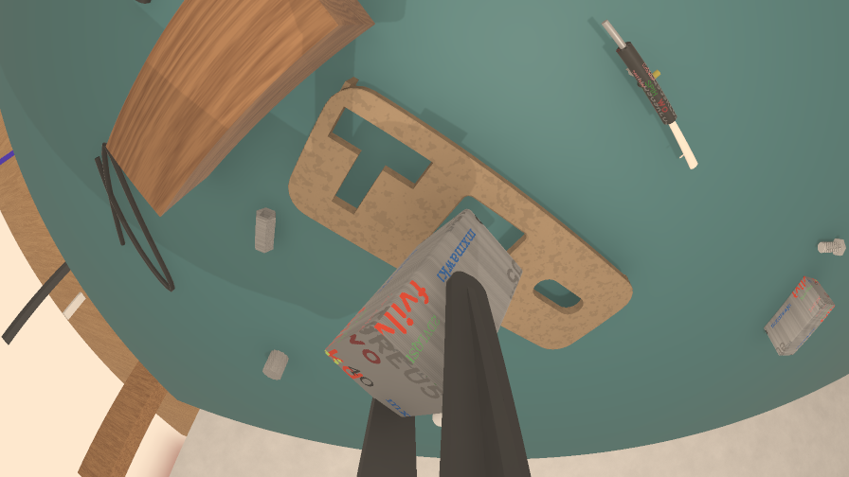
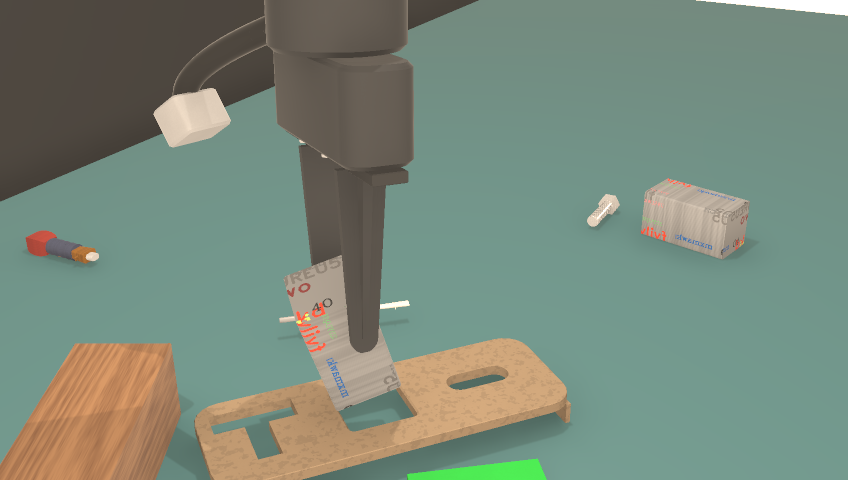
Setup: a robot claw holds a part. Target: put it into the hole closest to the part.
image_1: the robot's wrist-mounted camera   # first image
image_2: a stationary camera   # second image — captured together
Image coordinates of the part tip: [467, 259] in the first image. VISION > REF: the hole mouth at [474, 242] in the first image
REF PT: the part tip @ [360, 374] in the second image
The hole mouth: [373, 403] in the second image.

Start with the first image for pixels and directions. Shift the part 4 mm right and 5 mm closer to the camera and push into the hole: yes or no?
No. That move goes the wrong way. Tilt the part's back end 20° right and 3° farther from the camera, pivoting on its leading end. Turn it 7° counterclockwise, as seen from its back end. Move the part 4 mm right and 5 mm farther from the camera. Then slide it straight in.

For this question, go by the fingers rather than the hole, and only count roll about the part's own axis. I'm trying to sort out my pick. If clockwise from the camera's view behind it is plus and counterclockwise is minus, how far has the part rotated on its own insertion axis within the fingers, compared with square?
14°

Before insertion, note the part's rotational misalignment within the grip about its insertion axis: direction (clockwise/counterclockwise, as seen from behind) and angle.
Clockwise, 14°

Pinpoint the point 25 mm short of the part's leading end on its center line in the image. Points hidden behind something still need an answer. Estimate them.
[446, 291]

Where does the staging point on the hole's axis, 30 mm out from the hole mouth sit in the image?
[474, 281]

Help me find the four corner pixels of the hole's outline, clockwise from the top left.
[467, 194], [529, 237], [479, 283], [420, 248]

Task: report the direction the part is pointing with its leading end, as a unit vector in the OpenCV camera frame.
[0.45, -0.51, 0.73]

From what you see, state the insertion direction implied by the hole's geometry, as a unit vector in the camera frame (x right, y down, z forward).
[0.11, -0.59, 0.80]

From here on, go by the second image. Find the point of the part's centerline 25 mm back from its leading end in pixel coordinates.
[349, 346]

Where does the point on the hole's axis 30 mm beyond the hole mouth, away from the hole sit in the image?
[371, 360]

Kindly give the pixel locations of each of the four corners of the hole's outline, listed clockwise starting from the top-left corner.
[328, 392], [393, 377], [418, 414], [351, 431]

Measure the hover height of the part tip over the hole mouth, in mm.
20

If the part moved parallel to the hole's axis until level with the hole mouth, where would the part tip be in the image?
[362, 403]

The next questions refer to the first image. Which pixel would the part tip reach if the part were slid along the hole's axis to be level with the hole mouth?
[467, 234]
